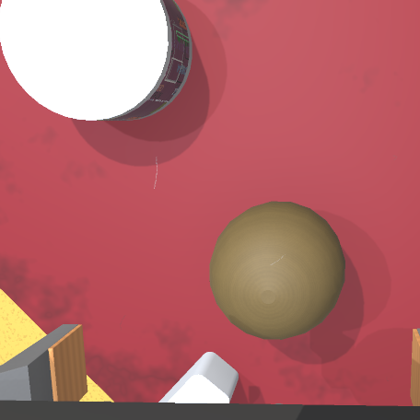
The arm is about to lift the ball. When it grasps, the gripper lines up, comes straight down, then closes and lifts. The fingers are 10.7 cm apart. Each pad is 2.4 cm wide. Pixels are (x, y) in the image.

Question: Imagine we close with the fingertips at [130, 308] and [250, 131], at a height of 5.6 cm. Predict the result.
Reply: The fingers miss it, and close on air.
